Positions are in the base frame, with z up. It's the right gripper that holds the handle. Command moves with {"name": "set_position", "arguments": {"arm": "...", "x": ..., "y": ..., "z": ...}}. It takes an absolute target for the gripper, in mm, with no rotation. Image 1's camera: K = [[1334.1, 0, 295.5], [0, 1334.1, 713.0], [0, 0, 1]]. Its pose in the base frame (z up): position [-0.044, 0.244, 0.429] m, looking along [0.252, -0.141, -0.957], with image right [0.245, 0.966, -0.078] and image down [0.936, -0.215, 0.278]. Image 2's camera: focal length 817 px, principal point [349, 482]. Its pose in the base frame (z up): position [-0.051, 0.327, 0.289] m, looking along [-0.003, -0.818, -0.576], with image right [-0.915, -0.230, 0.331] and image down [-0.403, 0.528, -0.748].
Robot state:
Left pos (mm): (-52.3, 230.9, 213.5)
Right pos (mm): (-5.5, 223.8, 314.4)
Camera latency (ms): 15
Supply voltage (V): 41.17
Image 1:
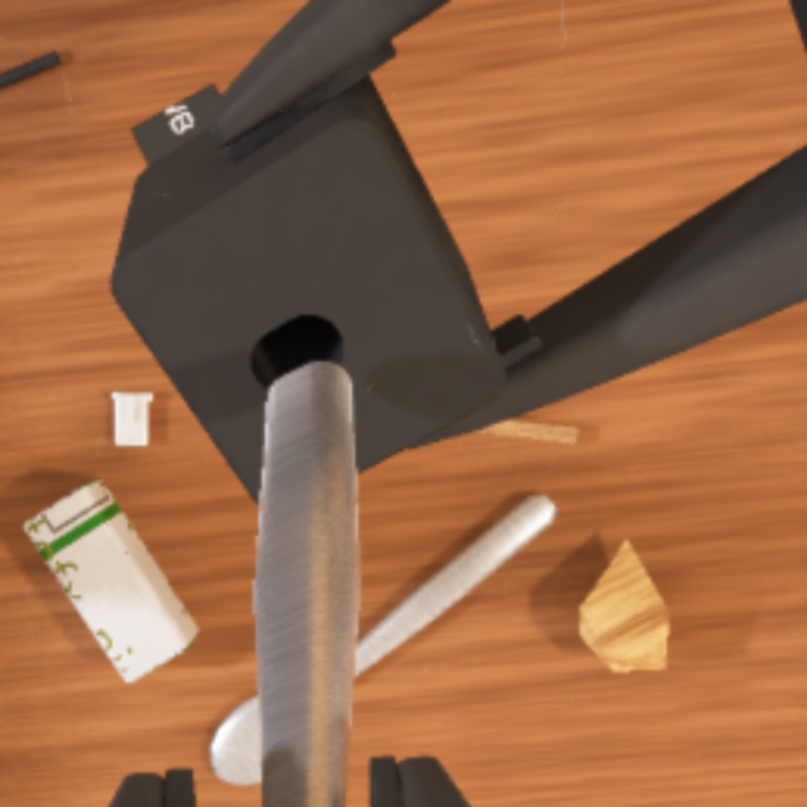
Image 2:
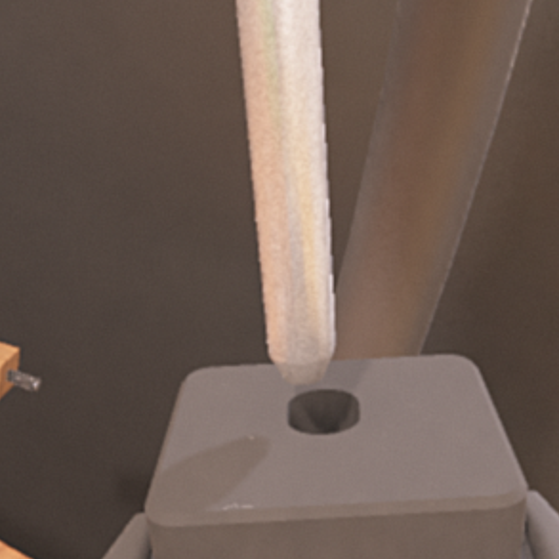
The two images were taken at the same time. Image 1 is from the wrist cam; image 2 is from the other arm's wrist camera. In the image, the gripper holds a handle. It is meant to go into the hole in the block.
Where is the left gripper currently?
(-52.3, 230.9, 213.5)
